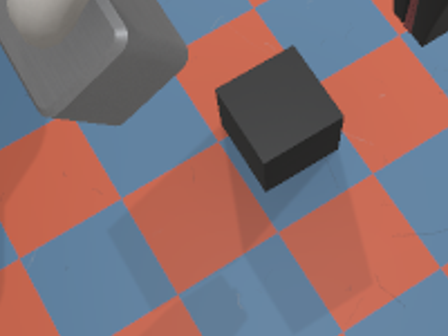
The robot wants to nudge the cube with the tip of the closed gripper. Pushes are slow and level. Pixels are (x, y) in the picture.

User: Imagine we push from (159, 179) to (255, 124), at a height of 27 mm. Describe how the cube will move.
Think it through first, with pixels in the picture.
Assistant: In the picture, it goes mostly right.
The center of mass is at (279, 120). Projected to the push's height, it's at (279, 109).
The push's line passes through the center of mass.
Pushing right, through the center of mass, slides it with almost no turn.
Answer: It slides along with almost no turn.
